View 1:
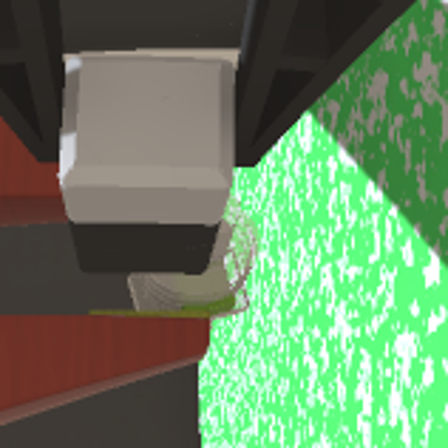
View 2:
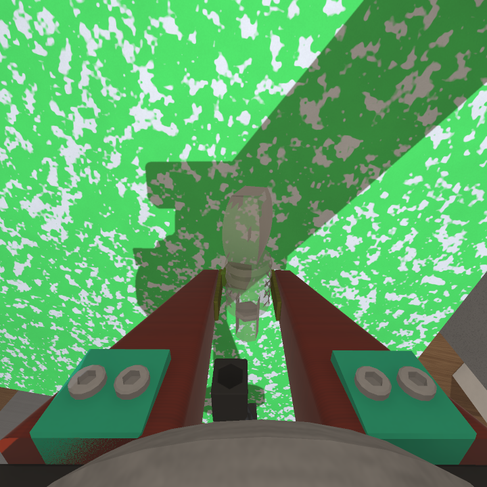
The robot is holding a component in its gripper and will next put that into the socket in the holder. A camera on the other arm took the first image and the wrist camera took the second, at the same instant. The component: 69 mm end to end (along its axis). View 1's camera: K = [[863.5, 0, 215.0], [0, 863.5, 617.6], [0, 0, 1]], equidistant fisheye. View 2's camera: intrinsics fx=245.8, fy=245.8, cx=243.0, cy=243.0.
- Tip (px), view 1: (208, 208)
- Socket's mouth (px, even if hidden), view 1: (144, 221)
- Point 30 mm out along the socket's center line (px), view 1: (143, 276)
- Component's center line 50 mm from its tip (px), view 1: (190, 287)
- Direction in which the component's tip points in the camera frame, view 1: [0.09, 0.12, -0.99]
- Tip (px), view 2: (247, 334)
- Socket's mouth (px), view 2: (230, 374)
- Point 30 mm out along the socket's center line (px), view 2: (229, 325)
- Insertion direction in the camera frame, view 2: [-0.01, 0.90, 0.43]
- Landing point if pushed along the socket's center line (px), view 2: (246, 356)
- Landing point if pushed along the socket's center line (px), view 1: (217, 175)
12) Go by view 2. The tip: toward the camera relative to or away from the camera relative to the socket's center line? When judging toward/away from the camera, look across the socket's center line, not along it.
Away
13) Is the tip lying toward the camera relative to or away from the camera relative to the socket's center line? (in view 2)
Away
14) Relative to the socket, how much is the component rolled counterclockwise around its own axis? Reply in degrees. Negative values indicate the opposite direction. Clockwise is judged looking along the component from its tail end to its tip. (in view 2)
-17
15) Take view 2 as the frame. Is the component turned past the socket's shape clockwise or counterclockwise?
clockwise
